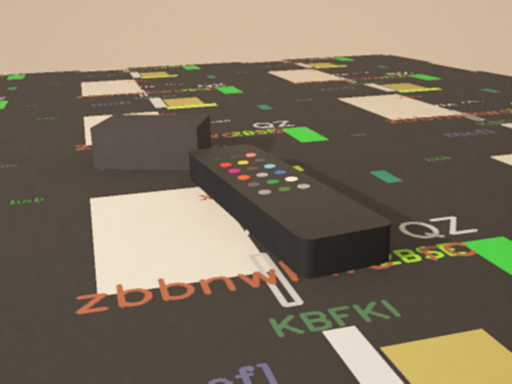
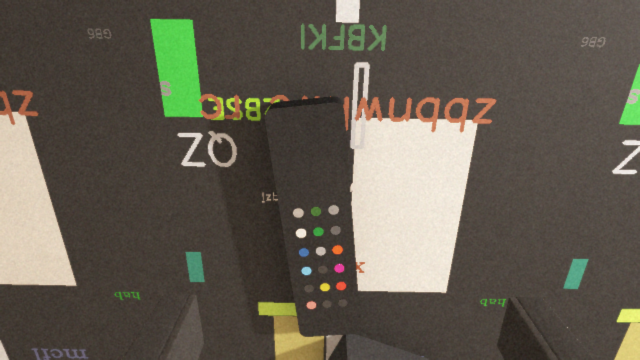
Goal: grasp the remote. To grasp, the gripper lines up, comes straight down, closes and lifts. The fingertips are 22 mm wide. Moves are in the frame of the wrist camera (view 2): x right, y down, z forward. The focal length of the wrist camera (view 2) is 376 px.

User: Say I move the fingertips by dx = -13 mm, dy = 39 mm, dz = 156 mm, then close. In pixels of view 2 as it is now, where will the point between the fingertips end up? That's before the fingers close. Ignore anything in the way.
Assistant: (317, 294)

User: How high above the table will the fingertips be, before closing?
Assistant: 16 mm

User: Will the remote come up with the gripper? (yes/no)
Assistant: yes
